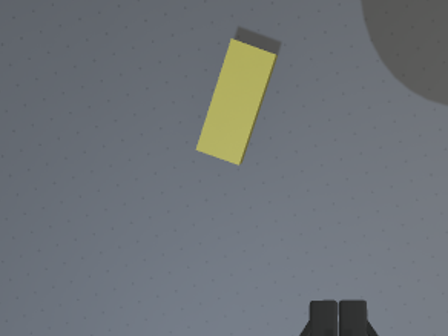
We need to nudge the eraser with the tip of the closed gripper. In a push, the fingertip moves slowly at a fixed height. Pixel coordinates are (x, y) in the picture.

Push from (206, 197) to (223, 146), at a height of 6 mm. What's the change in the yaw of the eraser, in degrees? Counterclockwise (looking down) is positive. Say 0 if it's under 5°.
0
